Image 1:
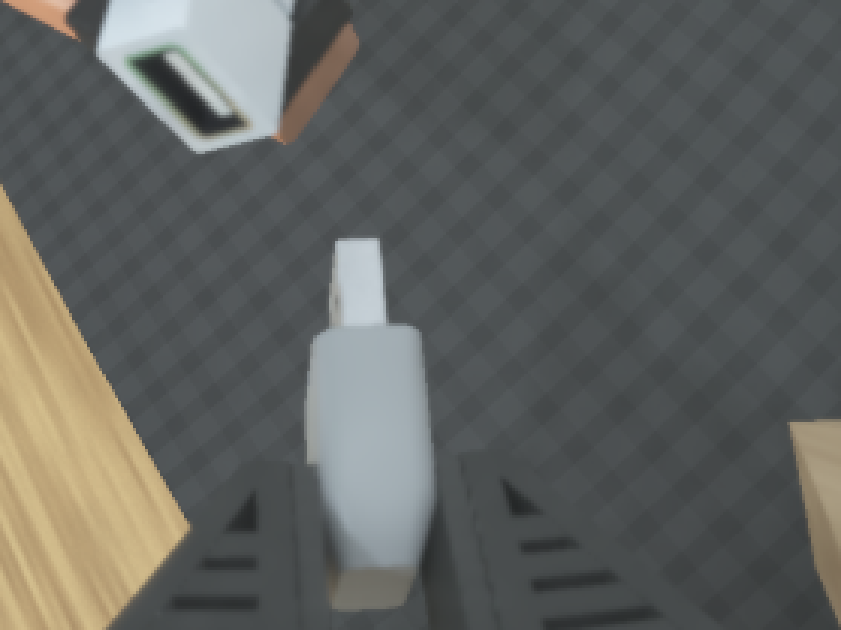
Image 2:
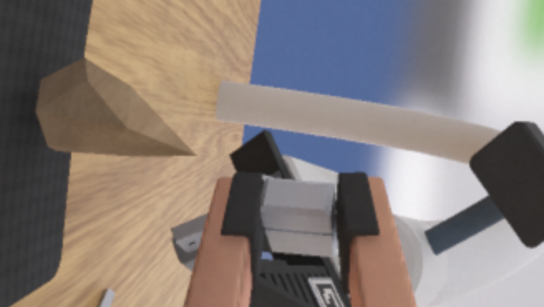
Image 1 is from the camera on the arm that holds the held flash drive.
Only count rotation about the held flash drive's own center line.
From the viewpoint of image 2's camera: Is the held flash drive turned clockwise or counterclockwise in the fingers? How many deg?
0 deg
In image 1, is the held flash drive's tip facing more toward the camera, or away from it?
Away
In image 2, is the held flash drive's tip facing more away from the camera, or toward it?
Toward
